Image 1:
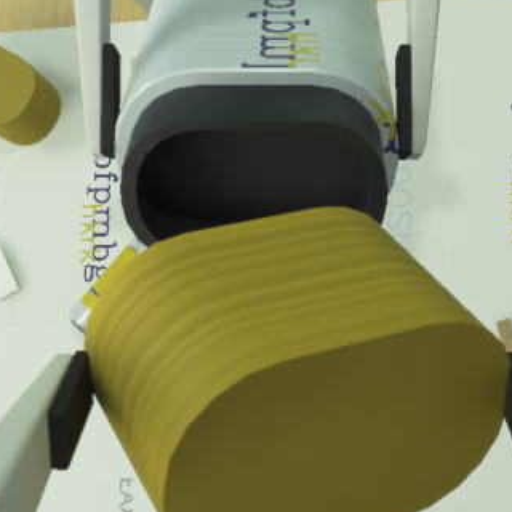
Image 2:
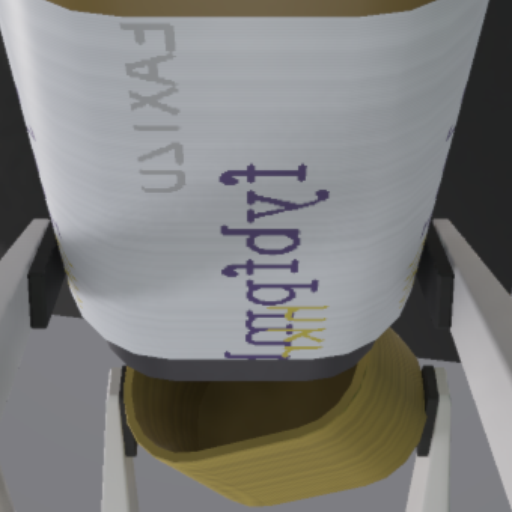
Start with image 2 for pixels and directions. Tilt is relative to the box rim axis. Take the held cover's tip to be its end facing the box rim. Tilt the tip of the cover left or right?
Right
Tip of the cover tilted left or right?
Left
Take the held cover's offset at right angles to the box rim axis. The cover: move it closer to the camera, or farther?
Closer
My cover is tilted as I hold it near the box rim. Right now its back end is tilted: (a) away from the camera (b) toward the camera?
a
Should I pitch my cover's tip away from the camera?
Yes.
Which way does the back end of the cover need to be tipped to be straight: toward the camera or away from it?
The back end needs to be tipped toward the camera.
